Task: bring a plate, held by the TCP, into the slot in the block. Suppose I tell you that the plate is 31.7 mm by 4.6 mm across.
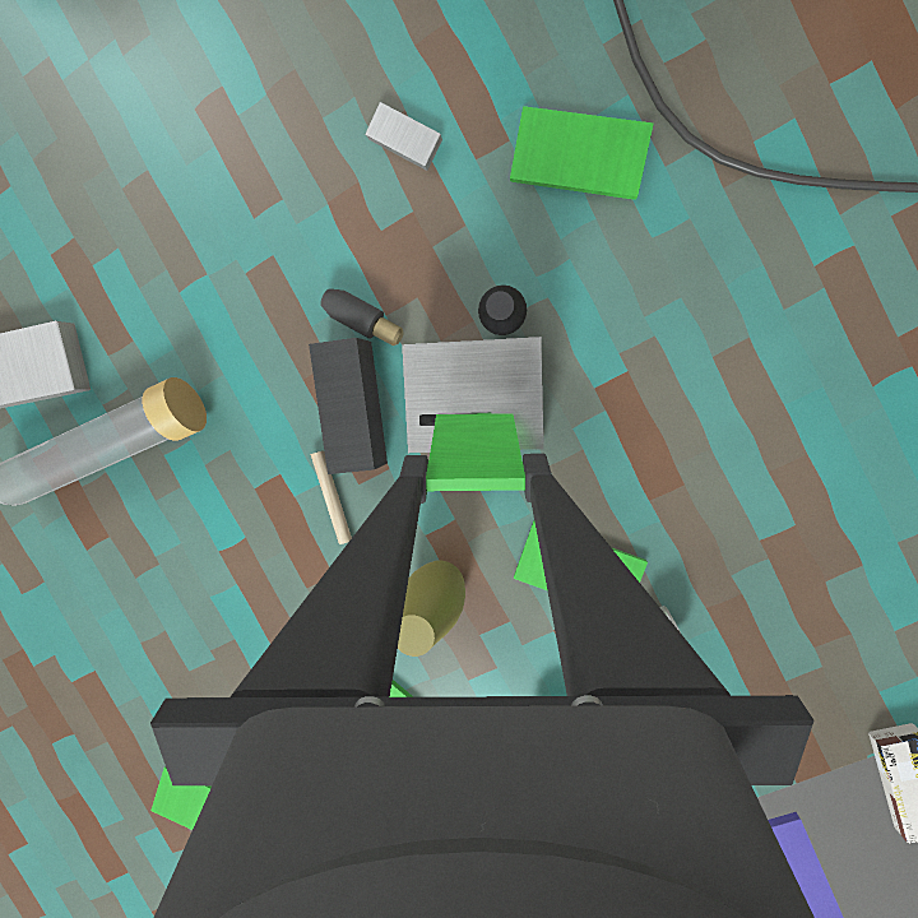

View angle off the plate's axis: 20 degrees
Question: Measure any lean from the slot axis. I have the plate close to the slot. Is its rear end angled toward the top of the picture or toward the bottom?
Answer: Bottom
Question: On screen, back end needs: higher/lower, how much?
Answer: Higher, 17°
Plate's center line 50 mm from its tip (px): (475, 471)
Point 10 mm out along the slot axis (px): (451, 420)
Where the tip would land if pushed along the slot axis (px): (478, 417)
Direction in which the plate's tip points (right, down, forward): [0.01, -0.42, 0.91]
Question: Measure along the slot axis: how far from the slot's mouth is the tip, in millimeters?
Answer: Can't tell exactly when looking along the axis: roughly 7 to 33 mm. A side view would help.
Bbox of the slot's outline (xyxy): [419, 412, 492, 426]
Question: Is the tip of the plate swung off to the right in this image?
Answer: No.
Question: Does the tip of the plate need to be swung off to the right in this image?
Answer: Yes.
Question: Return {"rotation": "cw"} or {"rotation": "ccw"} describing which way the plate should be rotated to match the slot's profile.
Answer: {"rotation": "ccw"}
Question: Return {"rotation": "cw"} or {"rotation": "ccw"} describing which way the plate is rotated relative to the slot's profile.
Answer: {"rotation": "cw"}
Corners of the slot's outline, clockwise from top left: (419, 414), (491, 412), (492, 423), (419, 426)
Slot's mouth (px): (455, 419)
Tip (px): (474, 419)
